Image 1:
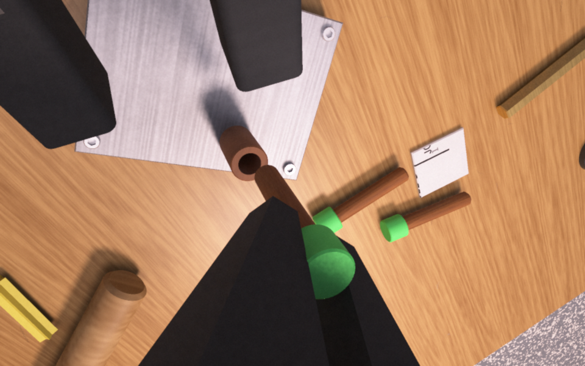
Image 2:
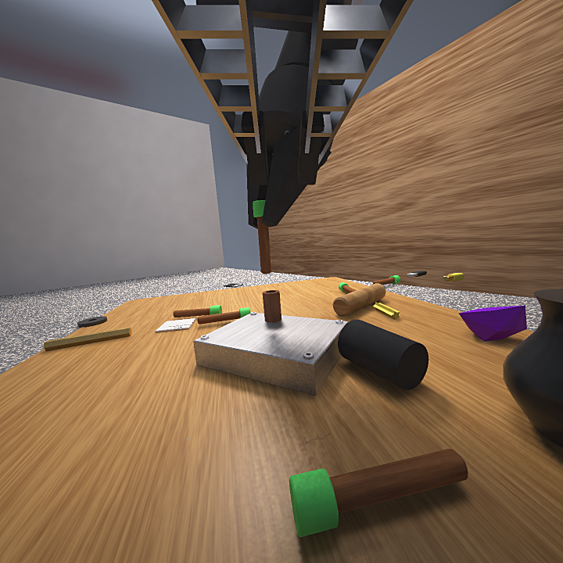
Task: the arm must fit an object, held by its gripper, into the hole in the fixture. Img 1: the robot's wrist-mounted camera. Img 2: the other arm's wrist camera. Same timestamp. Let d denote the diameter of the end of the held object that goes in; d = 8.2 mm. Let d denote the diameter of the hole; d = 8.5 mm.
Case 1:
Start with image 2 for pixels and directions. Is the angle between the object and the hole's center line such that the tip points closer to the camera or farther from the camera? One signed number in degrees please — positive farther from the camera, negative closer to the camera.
+1

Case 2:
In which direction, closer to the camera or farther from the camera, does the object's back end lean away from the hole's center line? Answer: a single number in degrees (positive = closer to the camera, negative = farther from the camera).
+1

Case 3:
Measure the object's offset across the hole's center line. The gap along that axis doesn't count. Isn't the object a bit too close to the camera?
Yes

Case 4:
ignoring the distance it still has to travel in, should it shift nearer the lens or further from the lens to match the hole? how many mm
further from the lens, 1.5 mm

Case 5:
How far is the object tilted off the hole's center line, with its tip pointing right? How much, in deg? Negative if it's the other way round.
-1

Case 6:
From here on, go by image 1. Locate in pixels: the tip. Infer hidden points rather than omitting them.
(265, 175)

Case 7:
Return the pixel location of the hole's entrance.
(249, 164)

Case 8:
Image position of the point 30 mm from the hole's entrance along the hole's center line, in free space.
(273, 202)

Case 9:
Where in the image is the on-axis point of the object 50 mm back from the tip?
(320, 263)

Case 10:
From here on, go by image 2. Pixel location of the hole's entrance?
(270, 291)

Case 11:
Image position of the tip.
(266, 273)

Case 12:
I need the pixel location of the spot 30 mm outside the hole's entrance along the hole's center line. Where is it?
(267, 254)

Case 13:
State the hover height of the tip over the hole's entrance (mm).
15.2 mm

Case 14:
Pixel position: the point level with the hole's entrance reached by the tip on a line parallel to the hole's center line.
(267, 292)

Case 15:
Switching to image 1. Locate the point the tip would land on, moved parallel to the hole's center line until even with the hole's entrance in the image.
(254, 157)

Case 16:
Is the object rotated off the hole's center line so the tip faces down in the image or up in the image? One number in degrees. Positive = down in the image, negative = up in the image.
+1
